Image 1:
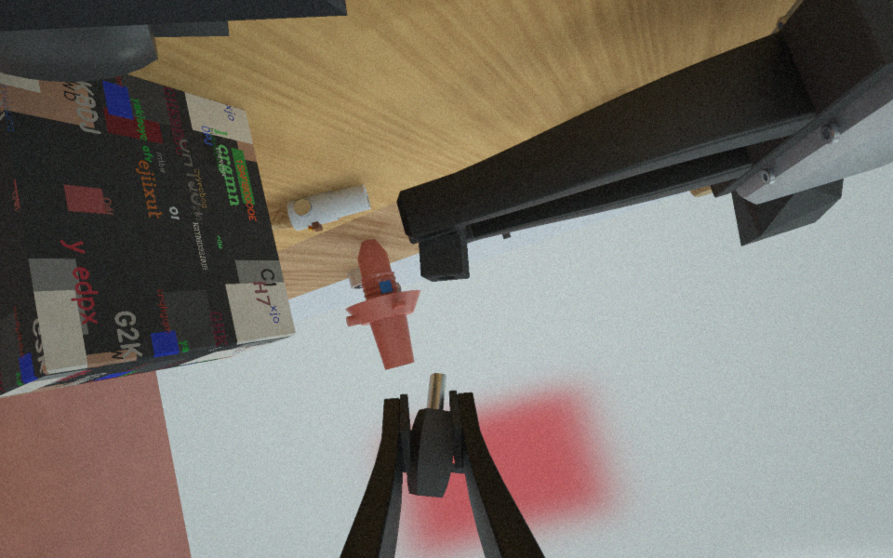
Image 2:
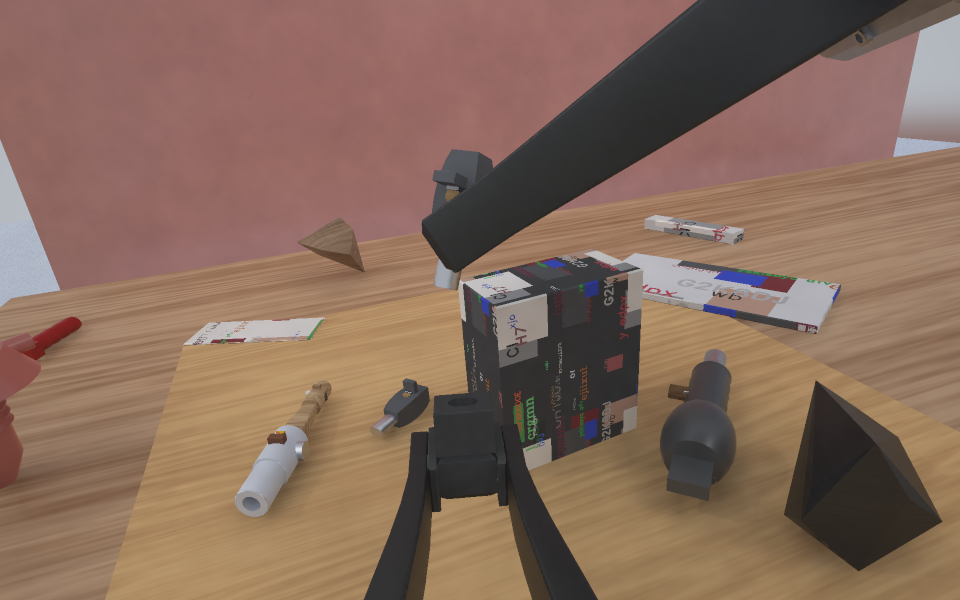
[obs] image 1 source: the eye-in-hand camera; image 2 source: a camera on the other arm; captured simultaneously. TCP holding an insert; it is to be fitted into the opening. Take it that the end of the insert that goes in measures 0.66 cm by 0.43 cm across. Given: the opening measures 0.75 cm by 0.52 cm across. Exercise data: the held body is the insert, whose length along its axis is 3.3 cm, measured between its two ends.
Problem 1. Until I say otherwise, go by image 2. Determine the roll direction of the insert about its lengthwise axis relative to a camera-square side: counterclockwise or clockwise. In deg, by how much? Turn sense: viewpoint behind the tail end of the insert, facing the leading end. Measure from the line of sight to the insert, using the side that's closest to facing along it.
30.8 deg clockwise

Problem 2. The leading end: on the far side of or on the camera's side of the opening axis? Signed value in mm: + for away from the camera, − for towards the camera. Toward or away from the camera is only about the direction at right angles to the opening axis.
5

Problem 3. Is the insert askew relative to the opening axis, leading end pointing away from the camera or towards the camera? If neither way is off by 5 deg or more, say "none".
Towards

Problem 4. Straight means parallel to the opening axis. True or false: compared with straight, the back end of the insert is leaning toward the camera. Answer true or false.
false

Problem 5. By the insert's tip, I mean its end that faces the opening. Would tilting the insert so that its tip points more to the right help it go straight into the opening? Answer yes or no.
yes

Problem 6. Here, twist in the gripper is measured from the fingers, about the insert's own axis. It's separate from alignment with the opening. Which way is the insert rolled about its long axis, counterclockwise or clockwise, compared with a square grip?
Clockwise

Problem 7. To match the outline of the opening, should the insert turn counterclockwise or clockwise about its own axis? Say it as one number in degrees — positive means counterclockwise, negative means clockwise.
31.7

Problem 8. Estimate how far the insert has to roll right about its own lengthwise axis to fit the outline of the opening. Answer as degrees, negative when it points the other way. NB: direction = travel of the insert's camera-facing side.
31.7
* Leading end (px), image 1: (438, 374)
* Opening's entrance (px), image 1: (446, 277)
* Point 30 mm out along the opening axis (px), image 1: (453, 379)
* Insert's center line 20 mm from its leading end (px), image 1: (431, 444)
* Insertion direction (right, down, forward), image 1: [-0.07, -0.99, 0.12]
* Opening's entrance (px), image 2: (462, 401)
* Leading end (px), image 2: (445, 287)
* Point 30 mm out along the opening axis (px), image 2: (454, 285)
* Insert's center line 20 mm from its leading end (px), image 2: (461, 208)
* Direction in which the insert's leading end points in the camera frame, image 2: [-0.20, 0.98, 0.07]
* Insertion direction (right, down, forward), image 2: [0.06, 0.98, 0.21]
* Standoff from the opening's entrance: 29 mm
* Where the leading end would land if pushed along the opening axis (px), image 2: (453, 395)
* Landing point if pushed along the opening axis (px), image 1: (431, 280)
